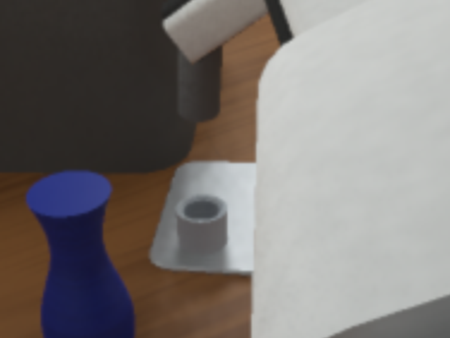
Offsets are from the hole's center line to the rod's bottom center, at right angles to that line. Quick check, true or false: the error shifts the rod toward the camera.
True
